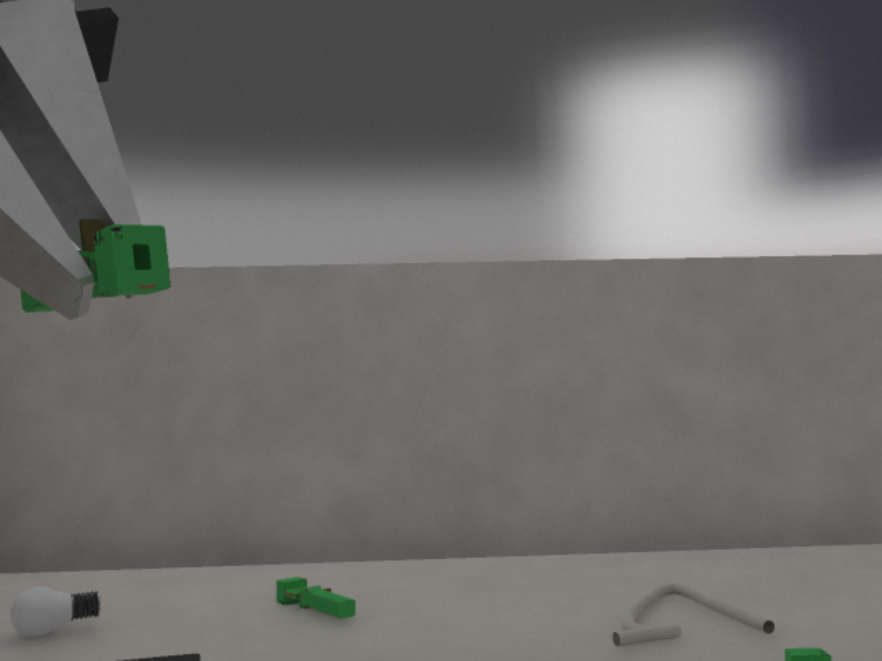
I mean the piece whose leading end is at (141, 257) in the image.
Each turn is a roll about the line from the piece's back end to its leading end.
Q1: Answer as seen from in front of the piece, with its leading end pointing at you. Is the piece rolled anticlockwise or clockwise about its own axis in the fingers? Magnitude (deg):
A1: 18° clockwise

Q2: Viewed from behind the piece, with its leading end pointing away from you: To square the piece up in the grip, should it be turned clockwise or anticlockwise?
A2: clockwise

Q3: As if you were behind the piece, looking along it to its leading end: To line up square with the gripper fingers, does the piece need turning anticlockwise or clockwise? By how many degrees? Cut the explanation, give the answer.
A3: 18° clockwise

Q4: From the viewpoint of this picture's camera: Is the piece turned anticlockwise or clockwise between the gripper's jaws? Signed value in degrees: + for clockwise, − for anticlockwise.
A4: 18

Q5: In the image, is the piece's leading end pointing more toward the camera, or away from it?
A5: toward
